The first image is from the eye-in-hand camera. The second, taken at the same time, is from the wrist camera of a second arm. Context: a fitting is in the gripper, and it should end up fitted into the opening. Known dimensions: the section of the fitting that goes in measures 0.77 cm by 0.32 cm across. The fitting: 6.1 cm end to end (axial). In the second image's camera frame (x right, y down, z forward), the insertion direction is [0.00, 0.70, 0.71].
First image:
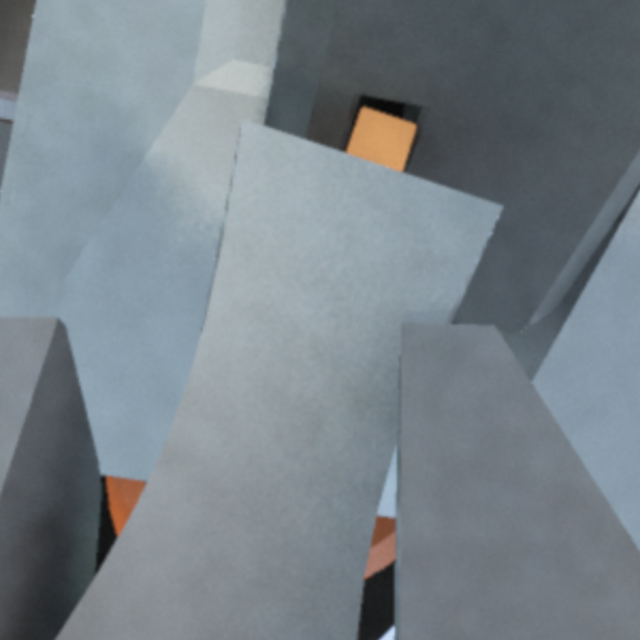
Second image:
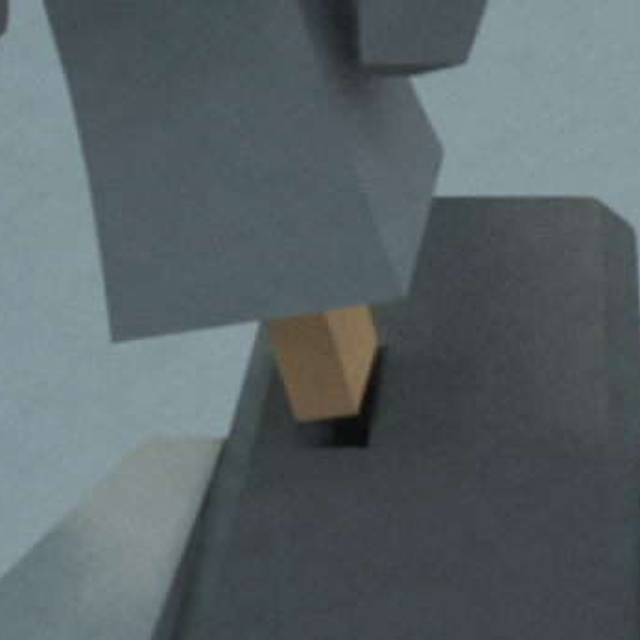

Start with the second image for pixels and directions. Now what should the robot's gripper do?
Swing the fitting's tail end 8 degrees right and 11 degrees closer to the camera, pivoting on its leading end. Then guide it straight in.
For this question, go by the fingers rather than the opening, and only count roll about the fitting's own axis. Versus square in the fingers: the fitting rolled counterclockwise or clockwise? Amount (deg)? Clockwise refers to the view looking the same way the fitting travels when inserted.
12 degrees clockwise
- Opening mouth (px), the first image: [379, 141]
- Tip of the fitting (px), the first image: [376, 157]
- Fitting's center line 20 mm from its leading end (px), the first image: [281, 448]
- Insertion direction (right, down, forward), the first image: [0.10, -0.93, 0.36]
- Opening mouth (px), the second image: [342, 394]
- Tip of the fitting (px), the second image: [339, 382]
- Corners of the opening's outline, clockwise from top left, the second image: [320, 349], [382, 349], [367, 443], [299, 443]
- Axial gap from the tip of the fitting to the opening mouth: 0.1 cm
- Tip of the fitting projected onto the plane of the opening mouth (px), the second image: [341, 396]
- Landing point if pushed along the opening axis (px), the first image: [377, 143]
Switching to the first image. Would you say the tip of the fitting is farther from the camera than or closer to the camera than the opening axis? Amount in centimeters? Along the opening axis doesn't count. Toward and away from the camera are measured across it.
0.0 cm
